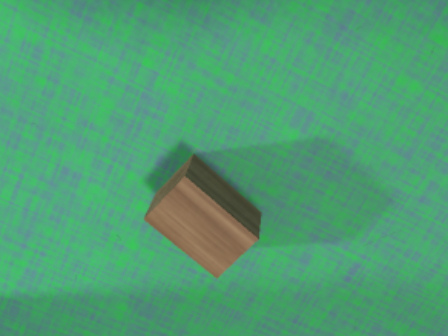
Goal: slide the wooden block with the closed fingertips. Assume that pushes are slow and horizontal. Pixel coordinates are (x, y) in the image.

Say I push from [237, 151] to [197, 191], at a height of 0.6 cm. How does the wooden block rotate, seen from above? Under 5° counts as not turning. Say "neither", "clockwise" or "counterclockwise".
counterclockwise
